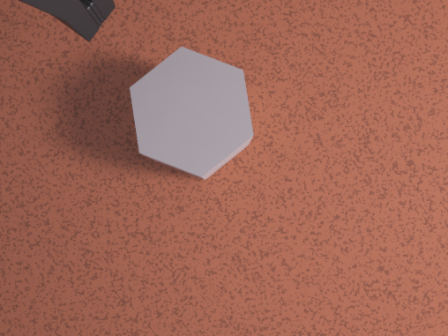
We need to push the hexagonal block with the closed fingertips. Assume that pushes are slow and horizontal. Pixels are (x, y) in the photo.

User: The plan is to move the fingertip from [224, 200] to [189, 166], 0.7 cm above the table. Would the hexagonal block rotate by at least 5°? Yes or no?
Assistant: Yes
